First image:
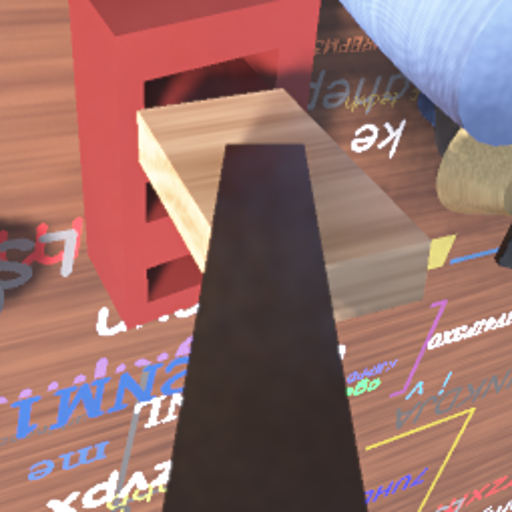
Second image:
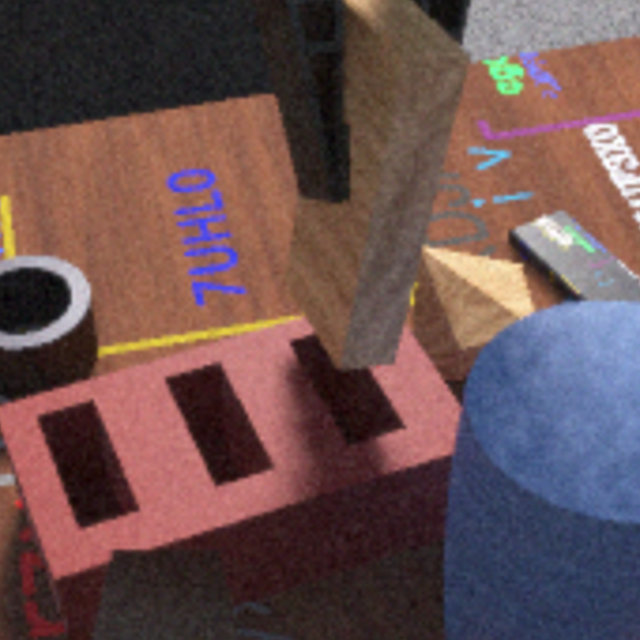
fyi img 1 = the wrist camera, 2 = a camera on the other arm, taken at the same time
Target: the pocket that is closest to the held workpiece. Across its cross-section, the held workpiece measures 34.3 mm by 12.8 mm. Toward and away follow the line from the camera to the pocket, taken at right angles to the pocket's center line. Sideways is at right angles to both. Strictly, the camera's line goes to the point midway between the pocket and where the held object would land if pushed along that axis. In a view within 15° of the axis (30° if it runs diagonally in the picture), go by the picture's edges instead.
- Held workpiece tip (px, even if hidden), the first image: [211, 123]
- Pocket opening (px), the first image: [213, 87]
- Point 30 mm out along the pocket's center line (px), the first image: [273, 162]
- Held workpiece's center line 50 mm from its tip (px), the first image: [302, 243]
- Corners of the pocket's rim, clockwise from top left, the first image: [143, 81], [279, 47], [275, 94], [144, 129]
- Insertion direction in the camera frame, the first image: [-0.48, -0.56, 0.67]
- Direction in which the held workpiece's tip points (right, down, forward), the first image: [-0.38, -0.43, 0.82]
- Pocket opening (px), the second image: [345, 383]
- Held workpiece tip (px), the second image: [336, 324]
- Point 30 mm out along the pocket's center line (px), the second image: [352, 280]
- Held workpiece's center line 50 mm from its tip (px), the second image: [381, 101]
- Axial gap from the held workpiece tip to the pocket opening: 12 mm
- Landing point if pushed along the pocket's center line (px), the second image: [334, 364]
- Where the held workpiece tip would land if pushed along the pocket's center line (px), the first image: [188, 94]
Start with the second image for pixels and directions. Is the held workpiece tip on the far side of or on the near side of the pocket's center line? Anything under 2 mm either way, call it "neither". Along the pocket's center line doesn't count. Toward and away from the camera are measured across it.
Far side
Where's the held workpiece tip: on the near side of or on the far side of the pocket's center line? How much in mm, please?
Far side, 6 mm
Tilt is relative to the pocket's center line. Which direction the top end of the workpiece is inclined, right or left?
It is inclined to the right.
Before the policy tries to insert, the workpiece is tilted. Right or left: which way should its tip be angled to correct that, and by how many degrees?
Right, 6.8 degrees
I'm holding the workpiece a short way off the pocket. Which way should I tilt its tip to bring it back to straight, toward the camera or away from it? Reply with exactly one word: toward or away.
away
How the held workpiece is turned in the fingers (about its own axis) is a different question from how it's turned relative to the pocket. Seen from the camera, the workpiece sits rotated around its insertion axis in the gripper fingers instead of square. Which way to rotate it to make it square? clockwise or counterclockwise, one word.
counterclockwise
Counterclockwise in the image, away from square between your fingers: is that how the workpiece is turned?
No
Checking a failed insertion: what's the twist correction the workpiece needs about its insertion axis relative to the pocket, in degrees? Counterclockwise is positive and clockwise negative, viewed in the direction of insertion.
2.6°
